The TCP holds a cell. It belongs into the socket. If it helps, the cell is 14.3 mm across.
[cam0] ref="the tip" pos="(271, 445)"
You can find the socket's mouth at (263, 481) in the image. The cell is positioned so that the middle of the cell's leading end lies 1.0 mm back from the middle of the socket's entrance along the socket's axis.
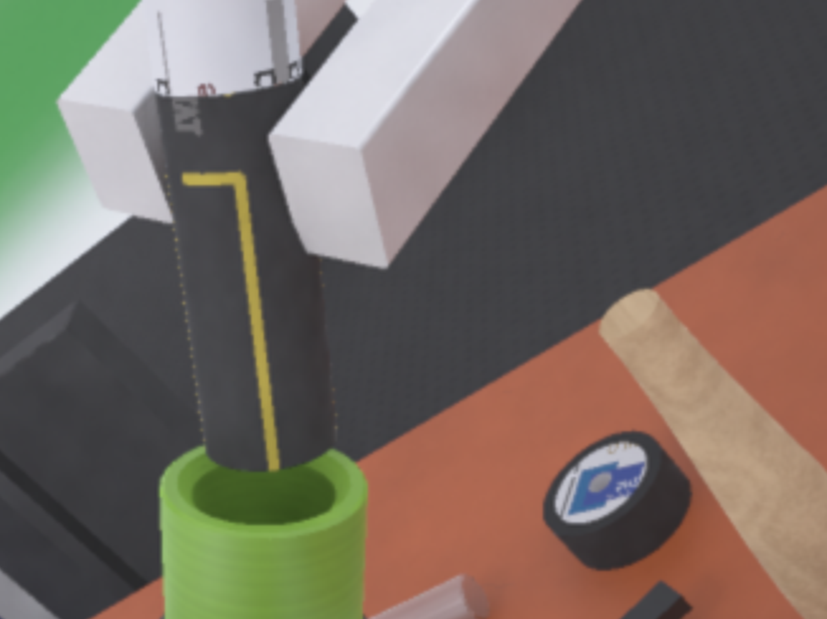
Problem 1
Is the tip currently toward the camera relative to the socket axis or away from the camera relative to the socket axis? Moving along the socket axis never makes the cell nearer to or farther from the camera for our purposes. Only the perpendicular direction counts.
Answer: Away
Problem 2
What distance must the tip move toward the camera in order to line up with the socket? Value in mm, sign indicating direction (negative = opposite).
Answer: +6
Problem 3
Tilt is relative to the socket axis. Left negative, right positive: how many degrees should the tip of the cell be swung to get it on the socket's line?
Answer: -6°
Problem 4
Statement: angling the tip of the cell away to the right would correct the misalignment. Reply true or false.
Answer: false
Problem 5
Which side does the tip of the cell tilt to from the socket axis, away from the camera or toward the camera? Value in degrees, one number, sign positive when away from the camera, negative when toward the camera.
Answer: -4
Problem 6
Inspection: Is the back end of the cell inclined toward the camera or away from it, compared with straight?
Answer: The back end is inclined 4° away from the camera.
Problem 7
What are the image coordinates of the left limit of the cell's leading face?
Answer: (205, 452)
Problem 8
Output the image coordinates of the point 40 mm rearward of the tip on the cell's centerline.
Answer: (226, 66)
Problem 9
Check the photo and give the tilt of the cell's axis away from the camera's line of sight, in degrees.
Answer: 67°
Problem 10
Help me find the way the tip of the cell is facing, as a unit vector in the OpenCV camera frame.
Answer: [0.12, 0.92, 0.38]
